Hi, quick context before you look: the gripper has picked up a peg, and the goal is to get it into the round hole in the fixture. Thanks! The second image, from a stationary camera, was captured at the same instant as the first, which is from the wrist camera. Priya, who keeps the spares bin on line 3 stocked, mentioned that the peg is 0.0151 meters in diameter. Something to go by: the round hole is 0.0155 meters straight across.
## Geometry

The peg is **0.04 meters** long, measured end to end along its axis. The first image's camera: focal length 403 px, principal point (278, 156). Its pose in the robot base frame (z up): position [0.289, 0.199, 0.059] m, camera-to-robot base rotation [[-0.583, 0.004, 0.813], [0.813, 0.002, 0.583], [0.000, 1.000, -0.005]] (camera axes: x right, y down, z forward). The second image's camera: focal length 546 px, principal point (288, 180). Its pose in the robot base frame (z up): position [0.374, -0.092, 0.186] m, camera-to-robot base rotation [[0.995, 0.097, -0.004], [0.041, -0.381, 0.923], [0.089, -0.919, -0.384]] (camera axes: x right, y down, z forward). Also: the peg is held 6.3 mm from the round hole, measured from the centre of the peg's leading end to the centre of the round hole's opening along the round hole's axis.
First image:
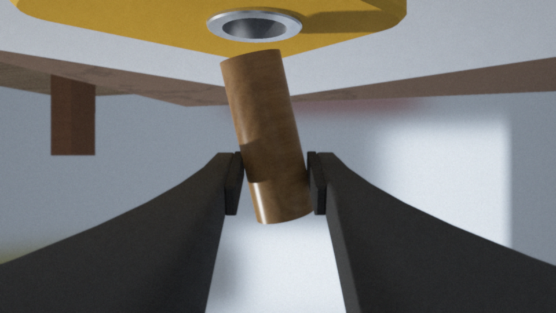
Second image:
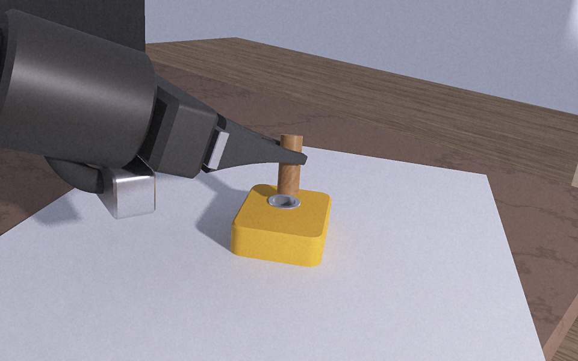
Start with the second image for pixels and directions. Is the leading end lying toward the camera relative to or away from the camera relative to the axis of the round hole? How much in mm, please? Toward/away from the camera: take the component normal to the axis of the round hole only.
0 mm
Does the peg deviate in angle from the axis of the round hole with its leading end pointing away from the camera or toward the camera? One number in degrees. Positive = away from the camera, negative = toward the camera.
-15
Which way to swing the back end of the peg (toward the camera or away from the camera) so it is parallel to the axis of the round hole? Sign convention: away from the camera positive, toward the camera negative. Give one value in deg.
-15
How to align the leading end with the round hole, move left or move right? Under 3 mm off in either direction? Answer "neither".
neither
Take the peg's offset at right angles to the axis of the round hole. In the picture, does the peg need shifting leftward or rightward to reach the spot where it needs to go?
It needs shifting leftward.
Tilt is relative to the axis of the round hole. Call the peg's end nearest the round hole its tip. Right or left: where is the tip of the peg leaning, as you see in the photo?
right
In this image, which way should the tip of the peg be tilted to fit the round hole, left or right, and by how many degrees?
Left, 2 degrees
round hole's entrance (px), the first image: (254, 29)
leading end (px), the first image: (249, 57)
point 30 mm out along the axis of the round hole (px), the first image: (254, 155)
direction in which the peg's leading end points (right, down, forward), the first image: [-0.22, -0.97, -0.12]
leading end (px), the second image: (287, 193)
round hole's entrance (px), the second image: (284, 200)
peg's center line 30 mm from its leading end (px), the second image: (290, 149)
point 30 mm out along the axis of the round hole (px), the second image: (288, 160)
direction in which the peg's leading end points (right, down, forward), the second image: [-0.07, 0.99, 0.14]
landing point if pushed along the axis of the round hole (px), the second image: (287, 201)
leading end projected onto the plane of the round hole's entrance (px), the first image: (249, 31)
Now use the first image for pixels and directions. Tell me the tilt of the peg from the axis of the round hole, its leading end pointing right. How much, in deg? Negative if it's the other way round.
-13
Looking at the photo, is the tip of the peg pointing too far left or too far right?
It's pointing too far left.
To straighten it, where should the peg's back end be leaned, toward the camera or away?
It should be leaned toward the camera.
